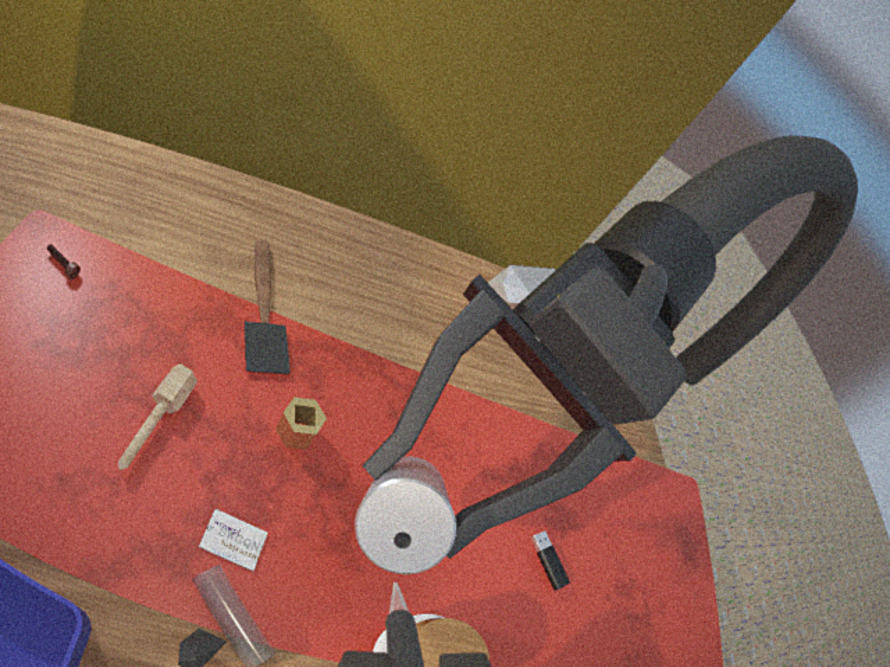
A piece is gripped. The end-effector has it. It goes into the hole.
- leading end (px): (395, 584)
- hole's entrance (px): (402, 540)
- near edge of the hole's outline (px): (403, 531)
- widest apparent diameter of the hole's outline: 18 px
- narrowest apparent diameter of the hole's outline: 17 px
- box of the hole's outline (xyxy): [393, 531, 411, 549]
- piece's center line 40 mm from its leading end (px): (402, 640)
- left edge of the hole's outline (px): (393, 539)
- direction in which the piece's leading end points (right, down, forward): [-0.12, 0.14, 0.98]
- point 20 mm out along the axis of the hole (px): (400, 556)
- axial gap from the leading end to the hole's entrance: 36.9 mm
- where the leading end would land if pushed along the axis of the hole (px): (399, 549)
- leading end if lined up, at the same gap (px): (398, 573)
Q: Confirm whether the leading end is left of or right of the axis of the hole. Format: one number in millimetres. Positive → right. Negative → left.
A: -0.6
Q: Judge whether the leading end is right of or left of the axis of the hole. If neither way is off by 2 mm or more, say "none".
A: none
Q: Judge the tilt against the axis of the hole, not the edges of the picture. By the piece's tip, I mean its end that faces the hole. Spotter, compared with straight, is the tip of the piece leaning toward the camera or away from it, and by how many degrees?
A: Away from the camera, 2°
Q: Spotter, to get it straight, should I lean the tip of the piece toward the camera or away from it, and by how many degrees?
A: Toward the camera, 2°
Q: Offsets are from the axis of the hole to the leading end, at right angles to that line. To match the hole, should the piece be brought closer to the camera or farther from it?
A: Closer
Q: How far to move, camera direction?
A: 3.8 mm toward the camera.
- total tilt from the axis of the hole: 5 deg
